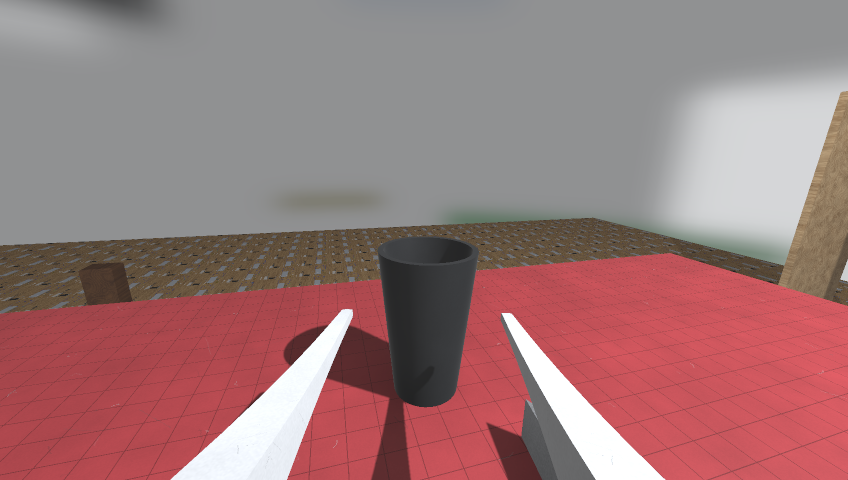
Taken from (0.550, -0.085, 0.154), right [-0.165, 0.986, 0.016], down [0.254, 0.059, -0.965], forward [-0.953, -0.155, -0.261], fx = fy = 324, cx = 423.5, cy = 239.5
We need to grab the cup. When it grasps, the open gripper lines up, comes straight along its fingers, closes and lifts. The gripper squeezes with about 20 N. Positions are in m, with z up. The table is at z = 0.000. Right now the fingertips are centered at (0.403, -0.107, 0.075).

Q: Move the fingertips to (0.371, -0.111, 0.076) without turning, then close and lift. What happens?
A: It's held firmly, and lifts cleanly.

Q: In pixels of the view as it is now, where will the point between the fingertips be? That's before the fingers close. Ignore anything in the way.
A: (428, 288)

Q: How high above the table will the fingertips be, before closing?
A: 0.076 m

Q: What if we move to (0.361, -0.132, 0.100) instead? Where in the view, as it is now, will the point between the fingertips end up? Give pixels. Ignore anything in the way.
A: (398, 242)

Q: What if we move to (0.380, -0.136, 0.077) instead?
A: (384, 287)
